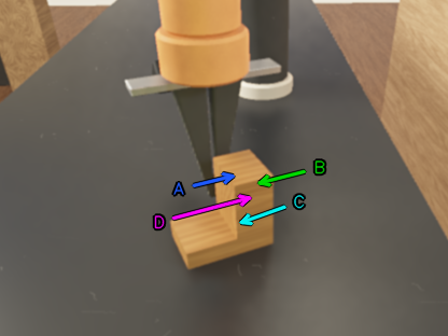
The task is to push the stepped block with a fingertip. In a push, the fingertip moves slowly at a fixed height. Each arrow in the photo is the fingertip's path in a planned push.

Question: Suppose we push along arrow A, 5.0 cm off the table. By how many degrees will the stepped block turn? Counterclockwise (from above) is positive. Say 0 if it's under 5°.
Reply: -31
